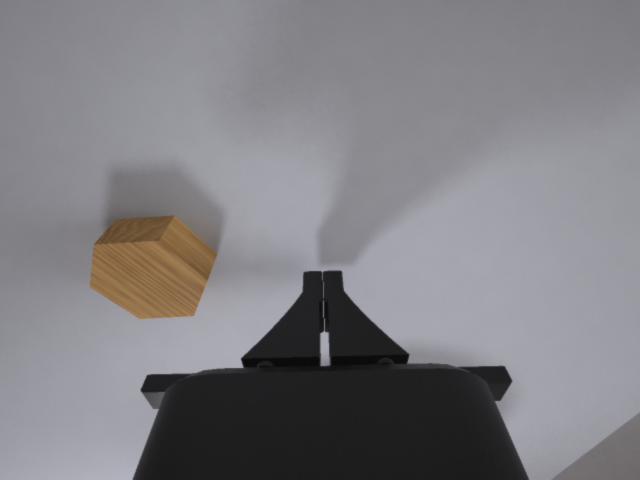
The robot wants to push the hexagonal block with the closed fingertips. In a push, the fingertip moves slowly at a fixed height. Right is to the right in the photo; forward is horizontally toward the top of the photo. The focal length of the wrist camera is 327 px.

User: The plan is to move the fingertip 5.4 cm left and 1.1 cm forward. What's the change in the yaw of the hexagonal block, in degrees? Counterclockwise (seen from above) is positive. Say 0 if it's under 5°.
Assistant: 12

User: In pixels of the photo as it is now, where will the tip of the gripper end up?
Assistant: (190, 269)
